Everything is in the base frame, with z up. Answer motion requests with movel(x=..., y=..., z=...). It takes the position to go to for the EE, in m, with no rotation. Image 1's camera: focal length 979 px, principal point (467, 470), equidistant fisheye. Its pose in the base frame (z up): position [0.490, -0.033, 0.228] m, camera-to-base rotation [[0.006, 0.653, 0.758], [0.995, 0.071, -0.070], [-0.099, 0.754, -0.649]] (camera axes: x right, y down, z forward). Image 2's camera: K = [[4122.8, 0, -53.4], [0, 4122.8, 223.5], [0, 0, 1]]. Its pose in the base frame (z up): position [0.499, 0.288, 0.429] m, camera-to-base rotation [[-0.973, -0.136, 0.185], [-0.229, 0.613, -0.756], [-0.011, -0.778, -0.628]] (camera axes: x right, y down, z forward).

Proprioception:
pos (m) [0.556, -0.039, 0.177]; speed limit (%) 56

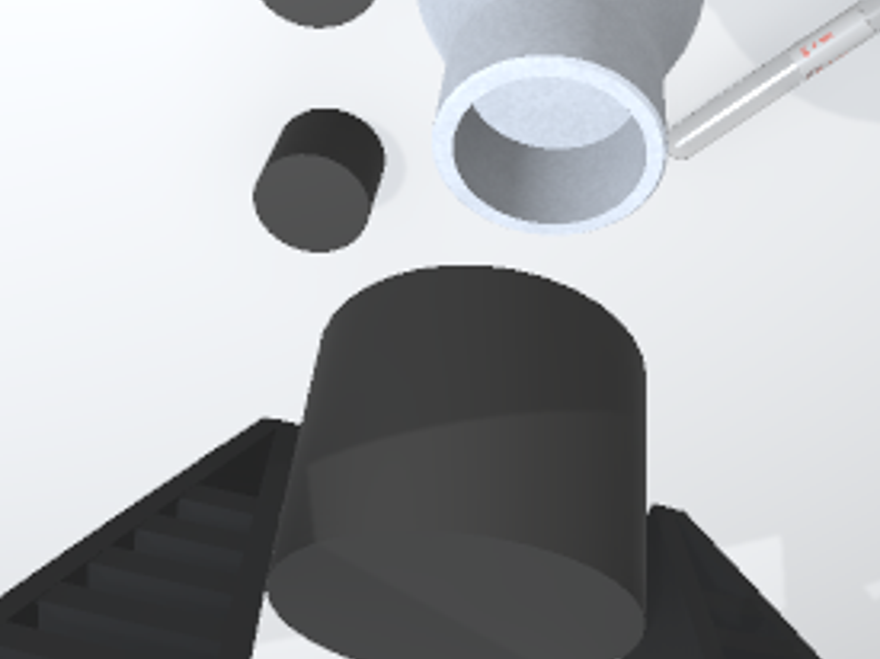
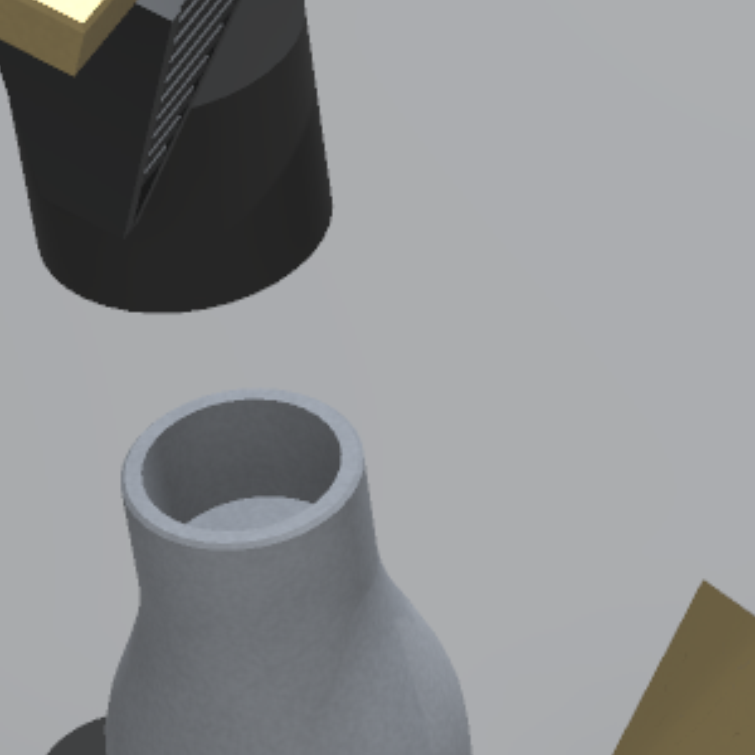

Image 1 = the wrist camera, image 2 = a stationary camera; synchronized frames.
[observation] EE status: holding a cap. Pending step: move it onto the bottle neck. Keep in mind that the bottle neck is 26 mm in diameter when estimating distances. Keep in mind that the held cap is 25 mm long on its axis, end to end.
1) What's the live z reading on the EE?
0.177
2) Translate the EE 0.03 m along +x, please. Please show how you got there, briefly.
Now at [0.556, -0.039, 0.177]
Move by [0.030, 0.000, 0.000]
x: 0.556 + 0.030 = 0.586
y: -0.039 + 0.000 = -0.039
z: 0.177 + 0.000 = 0.177
So: movel(x=0.586, y=-0.039, z=0.177)
